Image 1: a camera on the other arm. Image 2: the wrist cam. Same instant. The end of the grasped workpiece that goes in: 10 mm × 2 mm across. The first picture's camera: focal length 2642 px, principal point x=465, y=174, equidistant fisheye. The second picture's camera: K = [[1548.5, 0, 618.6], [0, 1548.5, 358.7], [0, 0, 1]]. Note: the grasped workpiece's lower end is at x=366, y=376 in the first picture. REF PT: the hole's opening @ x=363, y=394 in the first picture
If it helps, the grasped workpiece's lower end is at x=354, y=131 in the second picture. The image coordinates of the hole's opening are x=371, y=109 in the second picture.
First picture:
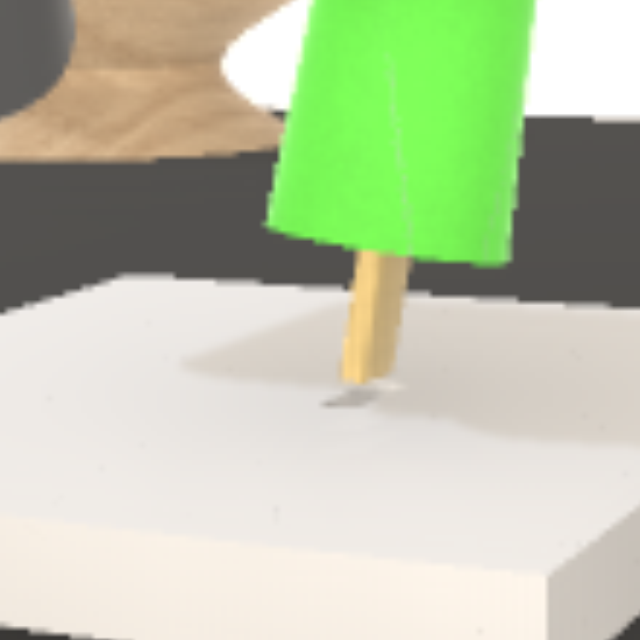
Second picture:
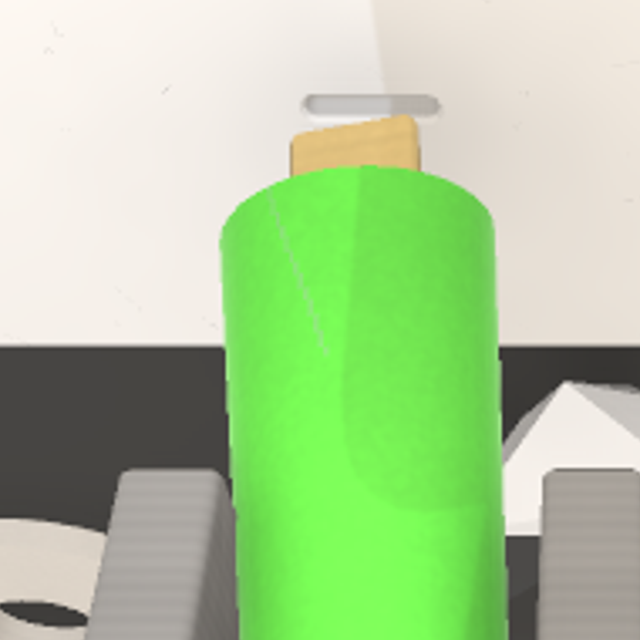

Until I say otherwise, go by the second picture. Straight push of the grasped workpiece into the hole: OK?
No. Tilt the grasped workpiece's rear end 8.1° left and 5.1° toward the camera, pivoting on its tip. Turn it 7.7° clockwise, as seen from its rear end. Shift the grasped workpiece 1.1 mm right and 1.0 mm toward the camera. Then slide it straight in.
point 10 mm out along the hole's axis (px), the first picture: x=363, y=265
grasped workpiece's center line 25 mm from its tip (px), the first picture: x=416, y=51
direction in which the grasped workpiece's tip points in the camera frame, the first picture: [-0.16, 0.99, 0.05]
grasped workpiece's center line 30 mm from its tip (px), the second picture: x=369, y=482
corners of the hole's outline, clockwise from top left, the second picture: x=302, y=98, x=436, y=98, x=439, y=120, x=307, y=120
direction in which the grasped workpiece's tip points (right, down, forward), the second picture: [-0.12, -0.86, 0.49]
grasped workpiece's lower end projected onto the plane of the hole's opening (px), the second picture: x=356, y=115
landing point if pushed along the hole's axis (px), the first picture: x=366, y=398

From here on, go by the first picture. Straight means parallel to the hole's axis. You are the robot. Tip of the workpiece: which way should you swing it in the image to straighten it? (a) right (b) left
a

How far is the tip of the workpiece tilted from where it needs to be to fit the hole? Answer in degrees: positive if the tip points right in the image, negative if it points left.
-8.9°
